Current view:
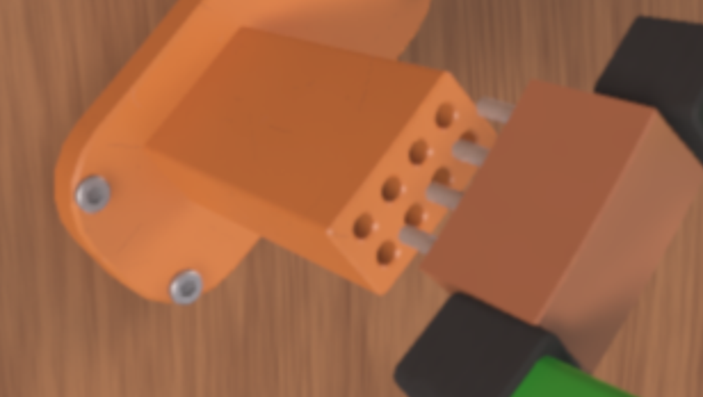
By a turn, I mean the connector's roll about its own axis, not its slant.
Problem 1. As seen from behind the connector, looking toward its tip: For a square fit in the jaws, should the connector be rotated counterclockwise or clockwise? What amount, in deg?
Clockwise, 7°
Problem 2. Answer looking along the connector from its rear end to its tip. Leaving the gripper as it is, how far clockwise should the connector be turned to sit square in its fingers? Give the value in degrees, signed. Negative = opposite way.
7
